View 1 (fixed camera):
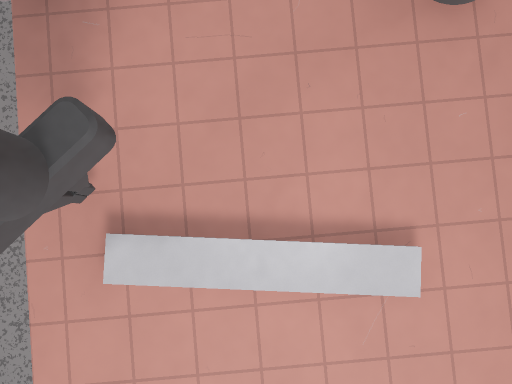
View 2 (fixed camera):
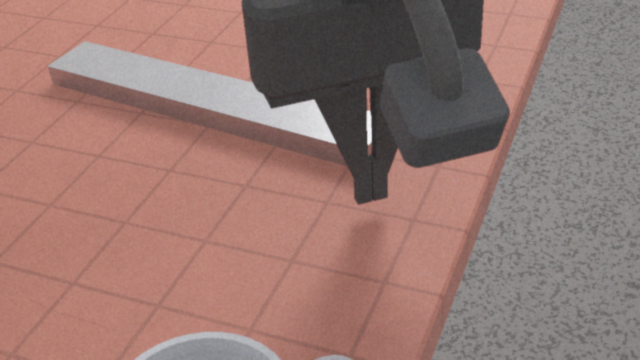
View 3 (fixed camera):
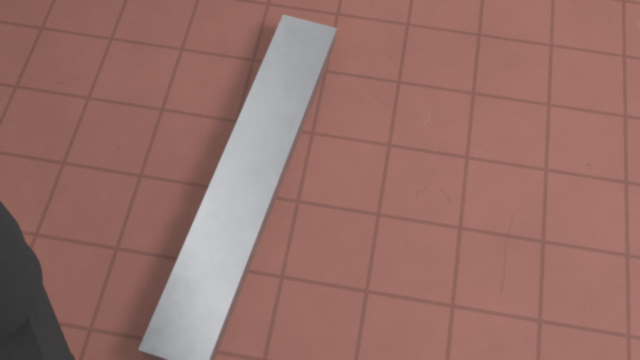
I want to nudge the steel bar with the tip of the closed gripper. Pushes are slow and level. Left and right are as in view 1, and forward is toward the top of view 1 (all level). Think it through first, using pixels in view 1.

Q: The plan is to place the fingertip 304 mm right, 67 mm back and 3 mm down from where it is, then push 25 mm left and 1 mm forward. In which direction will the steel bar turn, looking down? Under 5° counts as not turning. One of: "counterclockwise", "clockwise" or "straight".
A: Center of mass: [262, 264]
Path: [437, 271] to [407, 270]
The line of the push goes through the center of mass.
That leaves almost no lever to turn it.
Answer: straight
